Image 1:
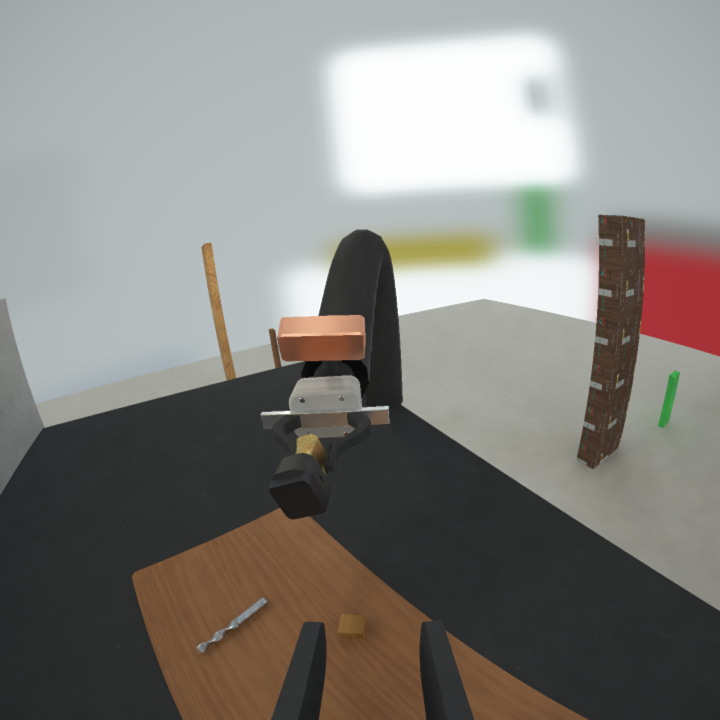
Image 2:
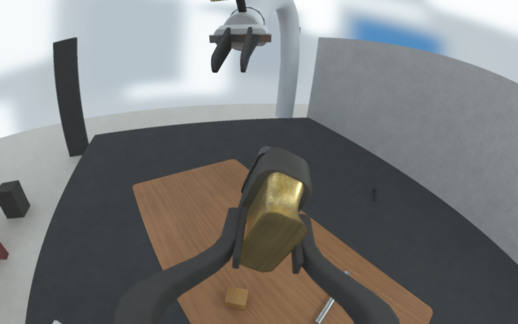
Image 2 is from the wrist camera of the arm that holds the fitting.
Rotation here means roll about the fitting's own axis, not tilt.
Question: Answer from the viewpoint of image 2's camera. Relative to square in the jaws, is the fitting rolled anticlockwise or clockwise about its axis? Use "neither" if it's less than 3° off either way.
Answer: clockwise

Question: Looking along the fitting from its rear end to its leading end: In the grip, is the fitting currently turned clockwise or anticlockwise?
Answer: clockwise

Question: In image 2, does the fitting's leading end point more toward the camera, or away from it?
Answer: away
